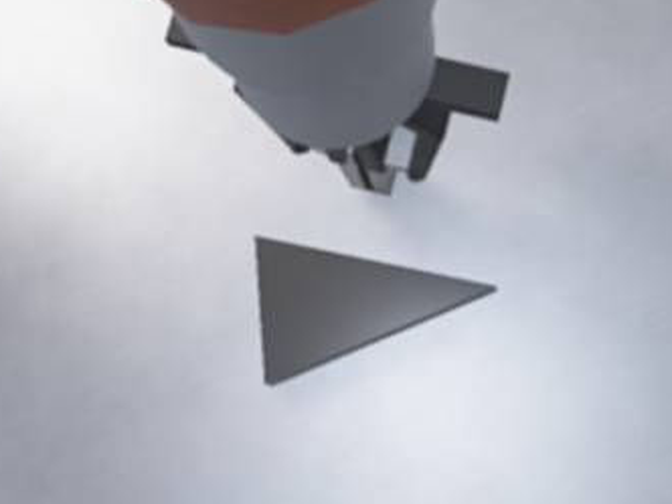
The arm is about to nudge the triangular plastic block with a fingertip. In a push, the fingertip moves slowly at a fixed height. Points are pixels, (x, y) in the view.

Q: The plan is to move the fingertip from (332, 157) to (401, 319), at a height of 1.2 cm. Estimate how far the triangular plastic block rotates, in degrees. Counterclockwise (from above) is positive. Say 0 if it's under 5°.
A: -33
